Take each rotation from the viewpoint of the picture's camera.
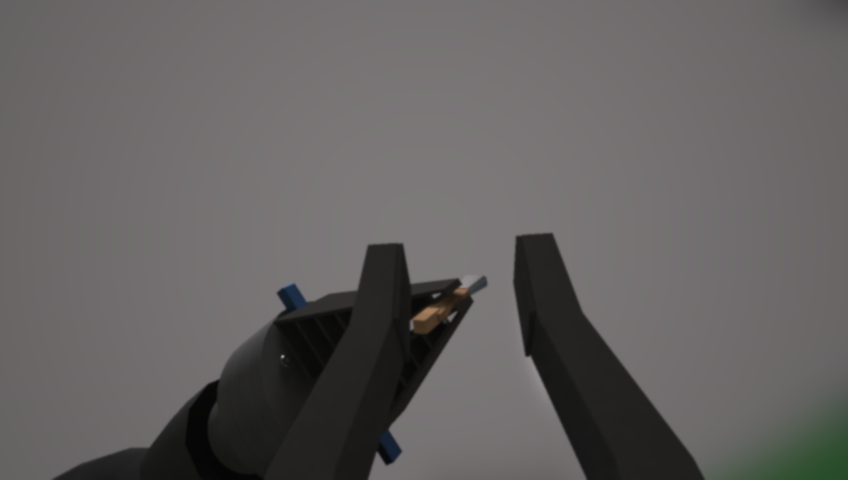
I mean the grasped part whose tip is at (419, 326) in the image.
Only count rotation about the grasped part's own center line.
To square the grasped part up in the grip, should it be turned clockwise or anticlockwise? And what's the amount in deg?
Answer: Anticlockwise, 32 deg
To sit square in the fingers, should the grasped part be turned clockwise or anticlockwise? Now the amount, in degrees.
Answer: Anticlockwise, 32 deg
